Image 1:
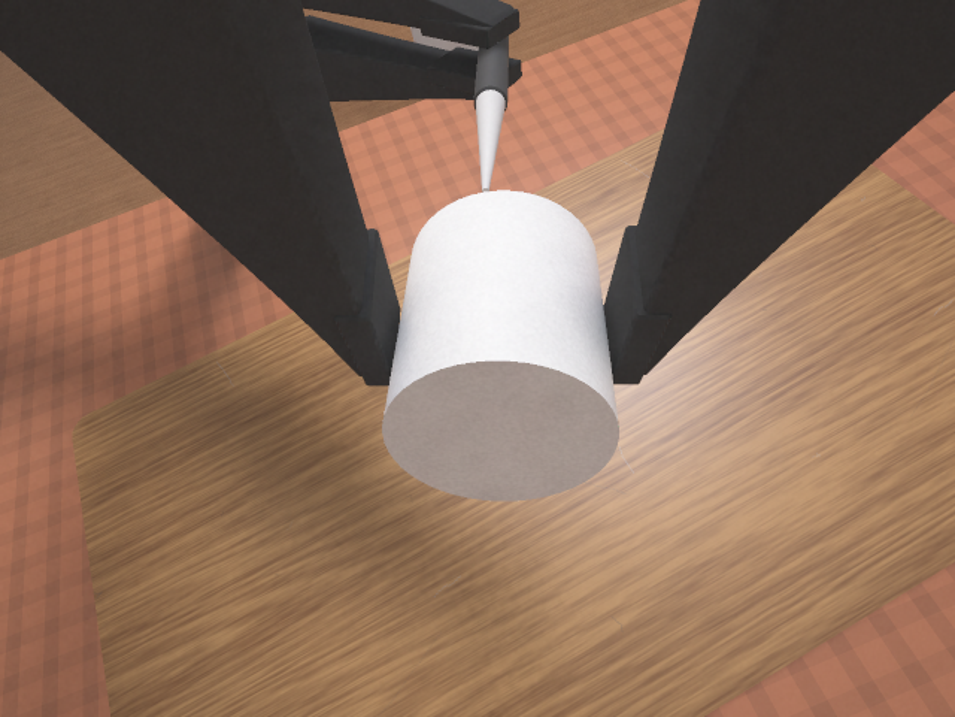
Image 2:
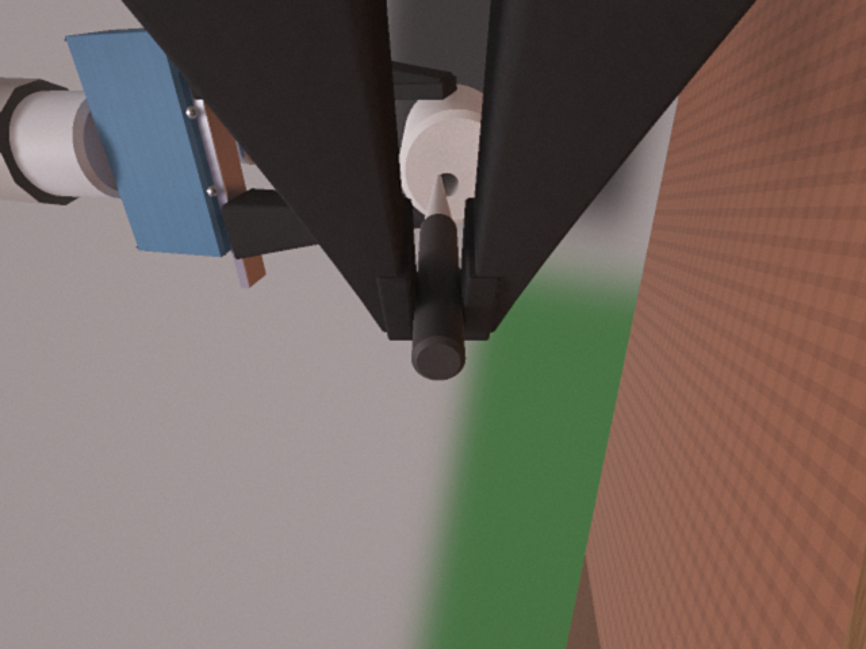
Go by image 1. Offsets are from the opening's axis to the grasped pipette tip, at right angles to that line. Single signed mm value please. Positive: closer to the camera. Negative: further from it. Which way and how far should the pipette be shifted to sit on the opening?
-2.2
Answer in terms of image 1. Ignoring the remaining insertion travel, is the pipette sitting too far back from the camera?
No.
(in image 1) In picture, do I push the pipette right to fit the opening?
Yes
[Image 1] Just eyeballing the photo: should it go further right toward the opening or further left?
It should go further right.
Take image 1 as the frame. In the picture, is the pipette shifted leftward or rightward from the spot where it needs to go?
It's shifted leftward.
